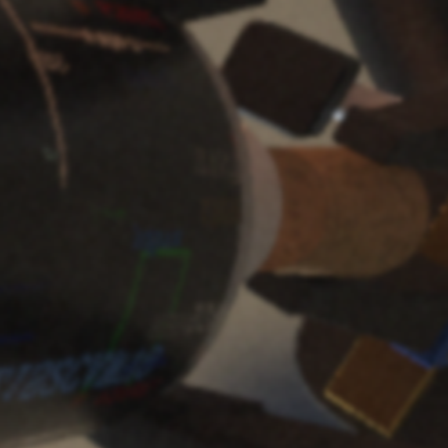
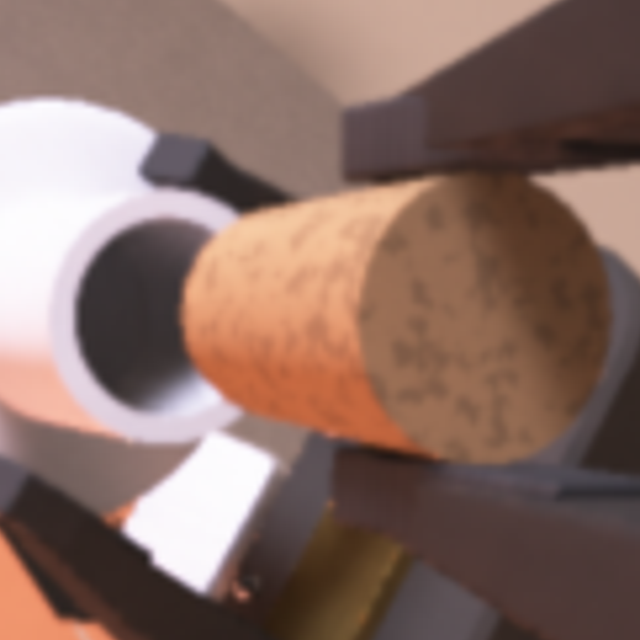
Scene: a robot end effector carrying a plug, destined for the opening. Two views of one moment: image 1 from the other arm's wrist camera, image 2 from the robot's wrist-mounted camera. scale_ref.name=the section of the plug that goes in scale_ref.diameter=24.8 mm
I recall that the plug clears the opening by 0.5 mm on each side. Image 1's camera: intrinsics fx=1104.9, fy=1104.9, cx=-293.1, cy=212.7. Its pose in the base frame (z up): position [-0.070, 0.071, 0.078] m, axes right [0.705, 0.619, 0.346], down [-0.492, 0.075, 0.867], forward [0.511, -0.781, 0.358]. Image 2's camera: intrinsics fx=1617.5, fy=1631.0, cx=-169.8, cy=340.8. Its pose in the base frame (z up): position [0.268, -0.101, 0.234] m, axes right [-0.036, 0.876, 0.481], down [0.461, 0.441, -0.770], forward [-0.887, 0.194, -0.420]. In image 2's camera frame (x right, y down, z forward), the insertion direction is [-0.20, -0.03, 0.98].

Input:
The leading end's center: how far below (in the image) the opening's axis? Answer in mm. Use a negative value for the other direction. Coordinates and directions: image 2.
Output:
-1
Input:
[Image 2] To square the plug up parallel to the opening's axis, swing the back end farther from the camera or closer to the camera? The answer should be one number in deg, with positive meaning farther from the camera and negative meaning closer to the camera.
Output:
-2
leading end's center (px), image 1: (263, 208)
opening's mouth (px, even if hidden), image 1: (181, 203)
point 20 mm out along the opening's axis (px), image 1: (239, 203)
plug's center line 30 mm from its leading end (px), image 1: (340, 210)
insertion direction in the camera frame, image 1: [-0.78, 0.00, -0.62]
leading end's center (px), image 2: (277, 313)
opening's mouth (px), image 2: (167, 317)
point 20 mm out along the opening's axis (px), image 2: (237, 318)
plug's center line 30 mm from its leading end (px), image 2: (440, 317)
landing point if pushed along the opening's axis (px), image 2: (170, 311)
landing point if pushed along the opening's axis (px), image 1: (181, 208)
